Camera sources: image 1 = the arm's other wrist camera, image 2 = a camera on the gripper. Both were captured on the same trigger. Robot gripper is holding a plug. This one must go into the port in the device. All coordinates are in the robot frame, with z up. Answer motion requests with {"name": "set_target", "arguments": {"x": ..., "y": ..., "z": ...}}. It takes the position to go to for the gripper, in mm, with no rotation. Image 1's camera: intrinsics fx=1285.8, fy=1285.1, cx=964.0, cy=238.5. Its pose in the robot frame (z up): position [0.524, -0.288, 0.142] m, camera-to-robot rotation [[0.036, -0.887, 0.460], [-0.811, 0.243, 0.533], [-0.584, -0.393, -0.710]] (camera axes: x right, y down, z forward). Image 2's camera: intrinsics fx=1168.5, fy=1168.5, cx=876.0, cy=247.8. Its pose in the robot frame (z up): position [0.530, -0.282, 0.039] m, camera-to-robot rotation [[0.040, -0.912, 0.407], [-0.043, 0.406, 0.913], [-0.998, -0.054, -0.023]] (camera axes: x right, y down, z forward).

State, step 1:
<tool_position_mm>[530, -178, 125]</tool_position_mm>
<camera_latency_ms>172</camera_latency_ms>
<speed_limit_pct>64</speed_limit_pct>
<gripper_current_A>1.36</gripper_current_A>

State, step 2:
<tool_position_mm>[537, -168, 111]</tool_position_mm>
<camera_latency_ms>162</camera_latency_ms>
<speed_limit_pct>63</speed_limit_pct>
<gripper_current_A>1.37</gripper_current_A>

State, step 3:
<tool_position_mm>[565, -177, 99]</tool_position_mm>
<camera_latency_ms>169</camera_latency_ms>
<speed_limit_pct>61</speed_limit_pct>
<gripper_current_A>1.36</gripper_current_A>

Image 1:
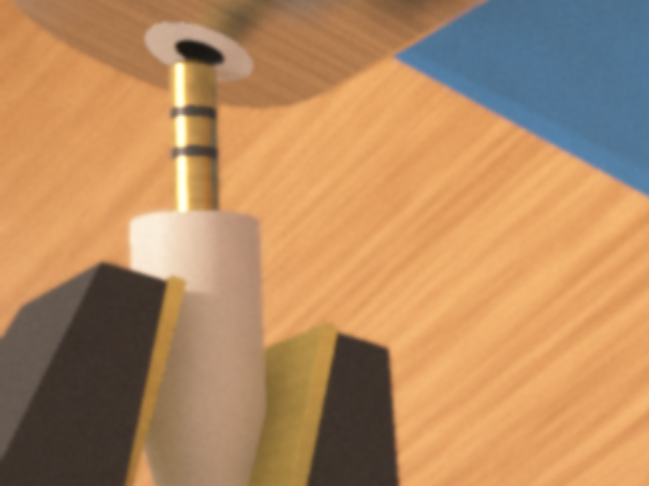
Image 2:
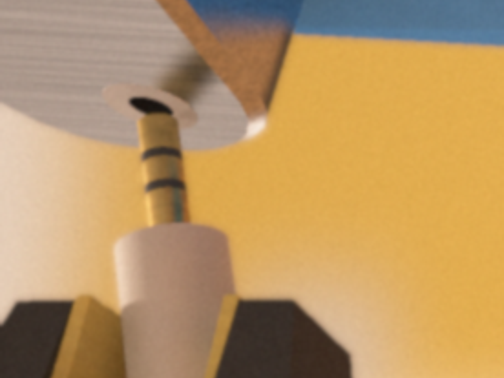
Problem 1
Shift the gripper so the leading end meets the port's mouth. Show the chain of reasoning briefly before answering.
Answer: Now at [565, -177, 99]
Move by [1, -1, 0]
x: 565 + 1 = 566
y: -177 - 1 = -178
z: 99 + 0 = 99
Final answer: {"name": "set_target", "arguments": {"x": 566, "y": -178, "z": 99}}
